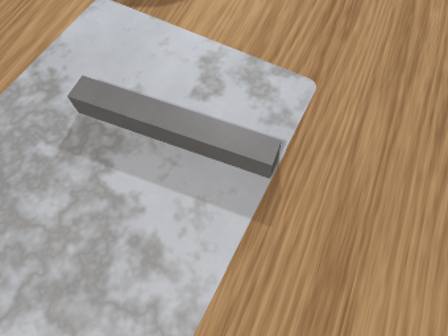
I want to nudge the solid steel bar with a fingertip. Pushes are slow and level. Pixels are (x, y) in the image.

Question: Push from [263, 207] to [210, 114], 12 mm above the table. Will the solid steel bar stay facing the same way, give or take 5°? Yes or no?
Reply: No
